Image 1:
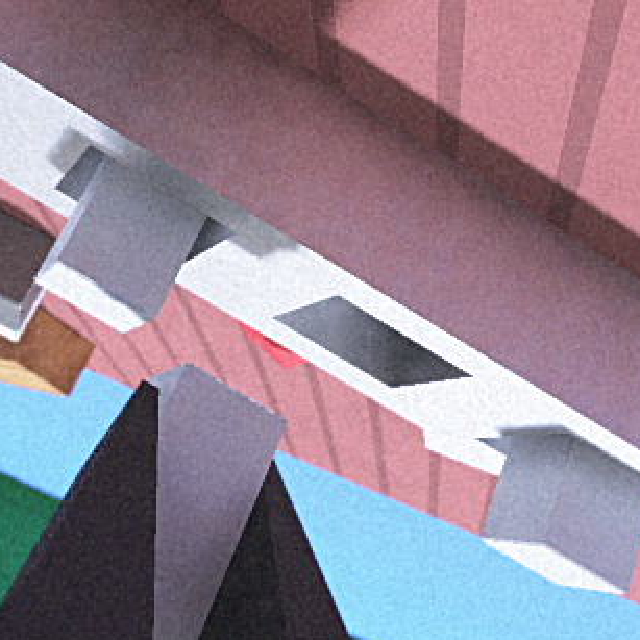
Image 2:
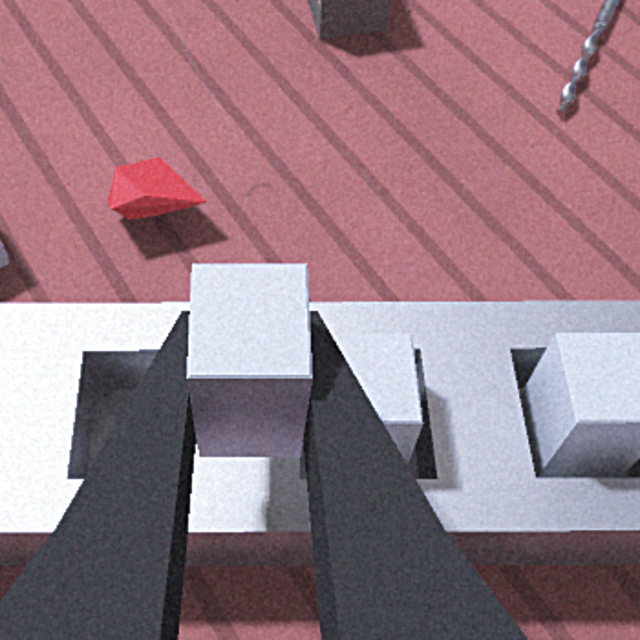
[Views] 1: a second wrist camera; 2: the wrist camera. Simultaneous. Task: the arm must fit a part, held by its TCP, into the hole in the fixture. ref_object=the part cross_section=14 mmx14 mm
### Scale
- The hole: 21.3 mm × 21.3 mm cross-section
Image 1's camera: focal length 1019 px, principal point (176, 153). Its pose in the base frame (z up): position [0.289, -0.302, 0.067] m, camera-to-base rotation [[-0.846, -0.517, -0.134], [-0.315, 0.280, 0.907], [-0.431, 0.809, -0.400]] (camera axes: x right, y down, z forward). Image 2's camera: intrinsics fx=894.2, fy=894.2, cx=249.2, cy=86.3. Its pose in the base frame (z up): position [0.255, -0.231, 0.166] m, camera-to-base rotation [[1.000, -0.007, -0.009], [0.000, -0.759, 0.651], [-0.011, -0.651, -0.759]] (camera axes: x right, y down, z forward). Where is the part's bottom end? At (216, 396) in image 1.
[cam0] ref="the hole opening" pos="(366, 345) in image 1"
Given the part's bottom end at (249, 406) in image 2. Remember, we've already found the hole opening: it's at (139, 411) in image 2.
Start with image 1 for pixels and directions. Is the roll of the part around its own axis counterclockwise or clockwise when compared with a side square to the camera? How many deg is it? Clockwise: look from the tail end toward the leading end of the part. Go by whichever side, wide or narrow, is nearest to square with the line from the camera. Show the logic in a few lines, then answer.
Across its leading end, its midline runs from (167, 368) to (264, 425)
Square to the camera, that would run from (164, 371) to (268, 422)
So it's rolled about 17° clockwise
So: Clockwise, 17°
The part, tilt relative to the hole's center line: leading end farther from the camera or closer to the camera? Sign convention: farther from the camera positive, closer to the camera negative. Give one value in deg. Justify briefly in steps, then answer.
If it were straight, the part would be seen about 77° from end-on
It's seen about 75° from end-on
Its tail end leans 77 - 75 = 2° closer to the camera, so its leading end points farther from the camera
So: 2
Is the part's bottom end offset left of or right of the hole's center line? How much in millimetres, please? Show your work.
Leading end at (216, 396), hole at (366, 345)
Gap along the axis ≈ 17.9 mm
Pushed straight in, it lands at (274, 270)
Its miss has a component of 114.3 px left
Scale that way ≈ 7.67 px/mm
Offset = 114.3 / 7.67 = 14.9 mm
So: Left, 14.9 mm
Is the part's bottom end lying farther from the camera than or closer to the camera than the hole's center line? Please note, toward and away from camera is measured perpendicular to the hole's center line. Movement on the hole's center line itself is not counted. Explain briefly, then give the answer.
Image 1: leading end at (216, 396), hole at (366, 345)
Image 2: leading end at (249, 406), hole at (139, 411)
Let g be the gap along the axis, d the offset away from image 1's camera, and s the offset to the right in image 1
s ≈ -14.9 mm
In image 1 it looks 13.0 mm out along the axis: 0.95 g + 0.32 d + 0.02 s = 13.0
In image 2 it looks -4.3 mm out along the axis: 0.37 g + 0.93 d - 0.01 s = -4.3
Solving: g = 18.0 mm, d = -12.0 mm
So: Closer
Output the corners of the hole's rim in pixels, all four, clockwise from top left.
(270, 317), (338, 294), (474, 376), (390, 388)
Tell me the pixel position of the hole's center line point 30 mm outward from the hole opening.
(281, 557)
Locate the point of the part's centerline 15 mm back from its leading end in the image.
(163, 513)
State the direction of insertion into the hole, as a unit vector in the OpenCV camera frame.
[0.43, -0.81, 0.40]
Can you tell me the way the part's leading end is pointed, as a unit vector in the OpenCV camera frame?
[0.43, -0.79, 0.44]
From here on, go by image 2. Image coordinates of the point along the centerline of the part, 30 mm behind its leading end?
(249, 321)
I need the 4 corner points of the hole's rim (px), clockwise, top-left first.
(82, 349), (207, 349), (202, 479), (66, 479)
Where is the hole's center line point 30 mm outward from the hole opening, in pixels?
(117, 329)
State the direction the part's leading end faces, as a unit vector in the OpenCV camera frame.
[0.00, 0.61, 0.79]
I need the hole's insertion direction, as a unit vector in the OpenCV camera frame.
[0.01, 0.65, 0.76]
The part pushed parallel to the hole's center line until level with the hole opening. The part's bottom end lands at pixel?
(250, 449)
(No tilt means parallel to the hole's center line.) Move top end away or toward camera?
away
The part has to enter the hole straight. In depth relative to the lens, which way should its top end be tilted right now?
Away from the lens
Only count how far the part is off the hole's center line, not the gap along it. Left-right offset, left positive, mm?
-16.6 mm
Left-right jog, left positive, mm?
16.6 mm
